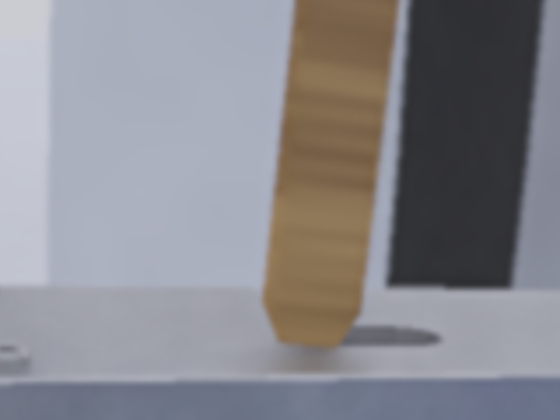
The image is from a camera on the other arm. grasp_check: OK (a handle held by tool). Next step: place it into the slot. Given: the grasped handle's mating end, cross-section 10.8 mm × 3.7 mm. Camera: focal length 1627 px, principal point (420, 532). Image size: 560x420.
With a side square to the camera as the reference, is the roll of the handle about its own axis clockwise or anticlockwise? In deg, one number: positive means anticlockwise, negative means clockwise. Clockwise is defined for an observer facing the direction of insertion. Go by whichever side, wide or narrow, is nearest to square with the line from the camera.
15

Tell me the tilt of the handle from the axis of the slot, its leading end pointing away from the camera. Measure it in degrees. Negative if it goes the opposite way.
-6

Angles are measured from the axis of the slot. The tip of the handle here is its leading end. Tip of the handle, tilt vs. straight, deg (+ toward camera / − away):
6°

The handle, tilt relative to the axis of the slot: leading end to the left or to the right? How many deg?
Left, 3 degrees

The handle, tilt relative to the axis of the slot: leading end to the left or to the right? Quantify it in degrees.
Left, 3 degrees

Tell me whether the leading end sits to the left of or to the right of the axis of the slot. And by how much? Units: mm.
Left, 6.5 mm

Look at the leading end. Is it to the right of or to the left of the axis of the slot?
Left

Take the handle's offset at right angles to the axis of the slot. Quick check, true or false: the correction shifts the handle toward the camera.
False

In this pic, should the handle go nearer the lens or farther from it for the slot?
Farther
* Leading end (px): (307, 344)
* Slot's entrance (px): (368, 336)
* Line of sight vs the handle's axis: 82 degrees

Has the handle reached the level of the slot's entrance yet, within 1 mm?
Yes
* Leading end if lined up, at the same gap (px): (369, 332)
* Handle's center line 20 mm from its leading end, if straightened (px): (318, 151)
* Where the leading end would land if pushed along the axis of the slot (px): (307, 348)
